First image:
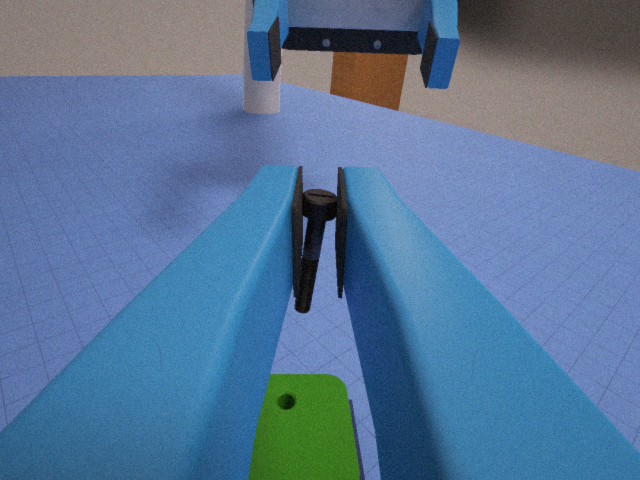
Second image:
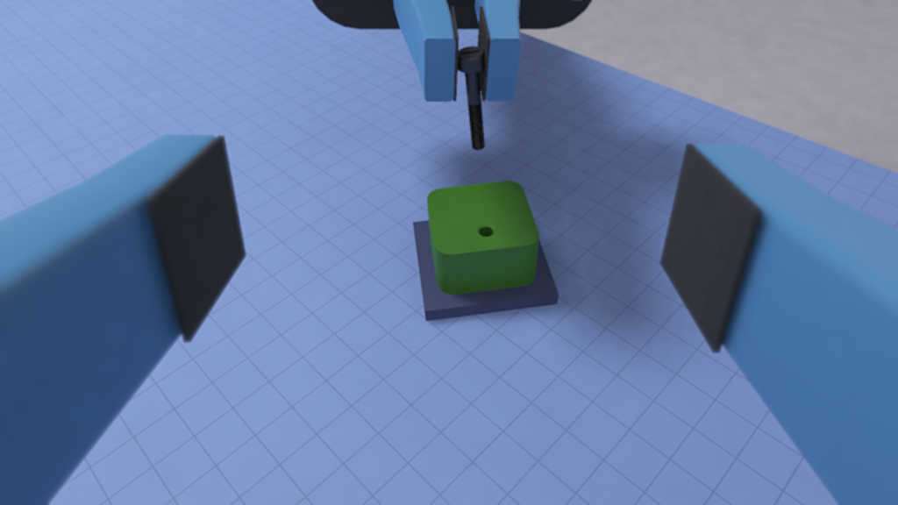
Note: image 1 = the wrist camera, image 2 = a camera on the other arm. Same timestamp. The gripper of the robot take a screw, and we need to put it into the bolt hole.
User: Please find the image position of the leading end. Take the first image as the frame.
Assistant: (302, 308)
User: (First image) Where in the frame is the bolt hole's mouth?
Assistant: (286, 400)
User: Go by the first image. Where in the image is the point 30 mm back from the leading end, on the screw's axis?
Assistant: (316, 220)
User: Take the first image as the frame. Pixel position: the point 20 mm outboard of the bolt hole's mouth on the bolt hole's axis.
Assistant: (288, 361)
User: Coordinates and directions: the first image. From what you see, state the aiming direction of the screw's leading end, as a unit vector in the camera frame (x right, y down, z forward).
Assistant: [-0.15, 0.86, 0.49]
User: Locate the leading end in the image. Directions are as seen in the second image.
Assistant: (478, 146)
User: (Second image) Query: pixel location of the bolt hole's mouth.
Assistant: (486, 230)
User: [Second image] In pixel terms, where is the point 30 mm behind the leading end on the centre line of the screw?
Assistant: (471, 72)
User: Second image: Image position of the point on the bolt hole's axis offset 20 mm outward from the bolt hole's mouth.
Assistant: (486, 193)
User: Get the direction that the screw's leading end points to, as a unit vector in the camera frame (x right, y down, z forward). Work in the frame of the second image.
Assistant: [0.11, 0.70, 0.71]
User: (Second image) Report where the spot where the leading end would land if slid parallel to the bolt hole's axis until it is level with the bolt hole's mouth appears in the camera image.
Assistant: (478, 231)
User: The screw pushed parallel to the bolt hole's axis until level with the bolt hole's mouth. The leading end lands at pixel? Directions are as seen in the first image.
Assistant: (295, 400)
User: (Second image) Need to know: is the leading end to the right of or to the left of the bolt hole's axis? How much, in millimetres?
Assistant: left, 3.2 mm
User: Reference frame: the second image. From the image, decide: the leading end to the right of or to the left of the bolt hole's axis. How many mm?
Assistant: left, 3.2 mm
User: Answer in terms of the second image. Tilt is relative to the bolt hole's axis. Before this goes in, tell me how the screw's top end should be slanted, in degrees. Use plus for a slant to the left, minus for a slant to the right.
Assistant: -4°
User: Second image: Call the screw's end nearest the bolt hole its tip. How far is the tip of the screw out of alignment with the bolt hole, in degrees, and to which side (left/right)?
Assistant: 4 degrees, right
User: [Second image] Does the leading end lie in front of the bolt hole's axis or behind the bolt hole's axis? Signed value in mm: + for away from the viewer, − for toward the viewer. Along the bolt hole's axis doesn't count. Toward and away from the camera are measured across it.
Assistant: -0.5
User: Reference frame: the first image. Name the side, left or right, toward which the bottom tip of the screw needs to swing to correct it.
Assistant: right
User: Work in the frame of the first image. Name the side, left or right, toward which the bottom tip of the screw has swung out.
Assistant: left
